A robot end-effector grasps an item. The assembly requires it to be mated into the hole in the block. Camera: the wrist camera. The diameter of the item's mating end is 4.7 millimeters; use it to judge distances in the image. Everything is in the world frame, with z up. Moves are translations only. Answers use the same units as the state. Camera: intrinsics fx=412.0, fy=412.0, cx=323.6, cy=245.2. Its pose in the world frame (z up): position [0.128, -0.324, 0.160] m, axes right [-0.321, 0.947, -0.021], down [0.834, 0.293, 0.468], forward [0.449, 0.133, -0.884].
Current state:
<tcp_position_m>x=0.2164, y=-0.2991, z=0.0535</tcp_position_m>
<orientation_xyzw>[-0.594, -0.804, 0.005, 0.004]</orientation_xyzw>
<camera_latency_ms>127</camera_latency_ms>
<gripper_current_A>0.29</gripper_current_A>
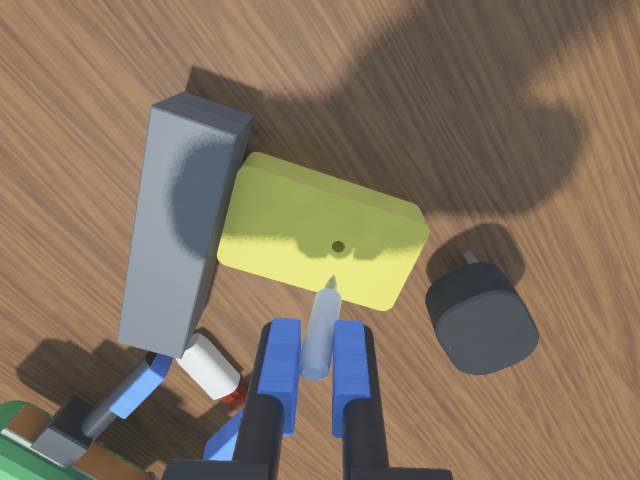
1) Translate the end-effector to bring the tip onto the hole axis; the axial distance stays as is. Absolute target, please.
x=0.2094, y=-0.2995, z=0.0535
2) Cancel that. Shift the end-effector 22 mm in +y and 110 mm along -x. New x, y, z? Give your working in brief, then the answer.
Now at x=0.2164, y=-0.2991, z=0.0535
Move by x=-0.1100, y=0.0220, z=0.0000
x: 0.2164 - 0.1100 = 0.1064
y: -0.2991 + 0.0220 = -0.2771
z: 0.0535 + 0.0000 = 0.0535
=> x=0.1064, y=-0.2771, z=0.0535
